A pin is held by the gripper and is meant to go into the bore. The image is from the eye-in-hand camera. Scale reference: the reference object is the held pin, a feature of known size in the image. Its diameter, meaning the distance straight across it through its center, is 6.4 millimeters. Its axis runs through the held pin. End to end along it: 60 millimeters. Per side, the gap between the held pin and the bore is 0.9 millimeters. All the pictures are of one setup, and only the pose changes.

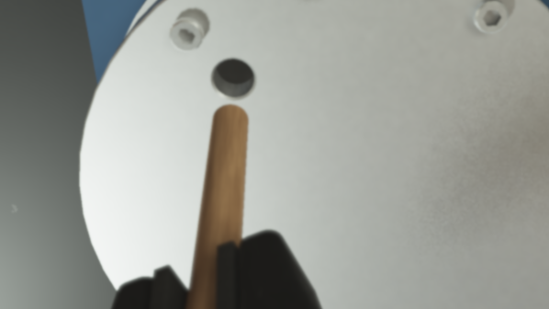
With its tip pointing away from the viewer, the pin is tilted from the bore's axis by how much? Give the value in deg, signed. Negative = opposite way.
-3
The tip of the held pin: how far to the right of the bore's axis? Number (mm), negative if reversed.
0.7
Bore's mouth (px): [233, 79]
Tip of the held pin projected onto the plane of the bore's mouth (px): [236, 81]
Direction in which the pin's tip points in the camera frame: [-0.03, -0.49, 0.87]

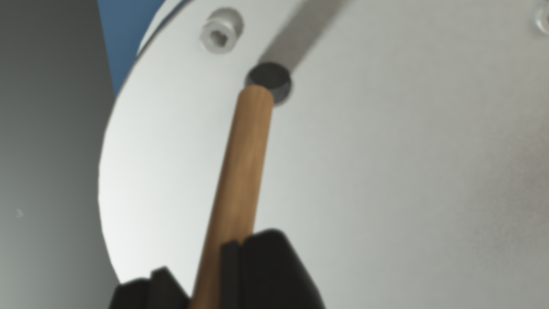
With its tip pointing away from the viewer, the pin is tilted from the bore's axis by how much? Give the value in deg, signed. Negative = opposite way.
-7
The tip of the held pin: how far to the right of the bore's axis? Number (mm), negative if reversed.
-2.2
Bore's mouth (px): [269, 85]
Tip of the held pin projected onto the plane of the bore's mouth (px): [256, 91]
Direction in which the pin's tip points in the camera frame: [0.05, -0.55, 0.83]
